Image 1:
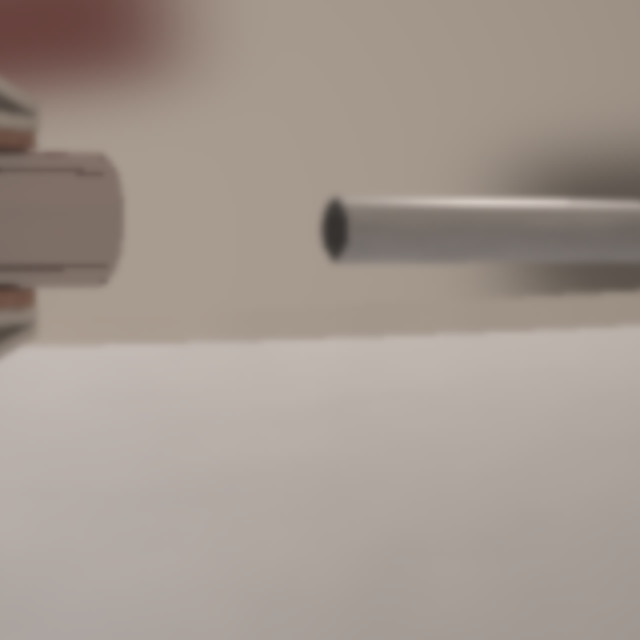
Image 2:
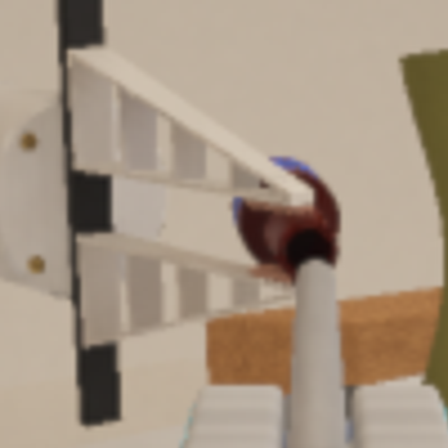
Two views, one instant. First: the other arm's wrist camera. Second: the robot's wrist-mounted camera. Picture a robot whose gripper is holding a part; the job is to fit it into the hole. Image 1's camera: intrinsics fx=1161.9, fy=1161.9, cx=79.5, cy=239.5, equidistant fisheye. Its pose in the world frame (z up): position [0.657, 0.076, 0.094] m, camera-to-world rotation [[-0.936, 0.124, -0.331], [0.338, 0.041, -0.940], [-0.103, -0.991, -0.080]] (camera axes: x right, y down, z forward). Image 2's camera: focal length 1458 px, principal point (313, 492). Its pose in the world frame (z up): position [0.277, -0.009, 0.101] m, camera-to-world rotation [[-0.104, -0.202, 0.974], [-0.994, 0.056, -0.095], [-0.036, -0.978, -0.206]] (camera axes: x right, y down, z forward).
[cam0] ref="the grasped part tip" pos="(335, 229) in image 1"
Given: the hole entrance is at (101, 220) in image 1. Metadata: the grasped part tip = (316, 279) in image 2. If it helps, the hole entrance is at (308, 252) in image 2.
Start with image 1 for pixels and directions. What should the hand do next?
Tilt the part's back end 6.2° away from the viewer, pivoting on its leading end. Move the part 1.4 mm away from the viewer. Then slide it straight in.
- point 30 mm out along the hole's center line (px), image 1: (334, 222)
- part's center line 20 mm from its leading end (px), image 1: (475, 230)
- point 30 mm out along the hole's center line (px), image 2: (323, 276)
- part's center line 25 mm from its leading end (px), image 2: (316, 304)
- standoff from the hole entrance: 29.3 mm
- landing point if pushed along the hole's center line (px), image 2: (302, 255)
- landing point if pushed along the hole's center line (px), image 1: (105, 227)
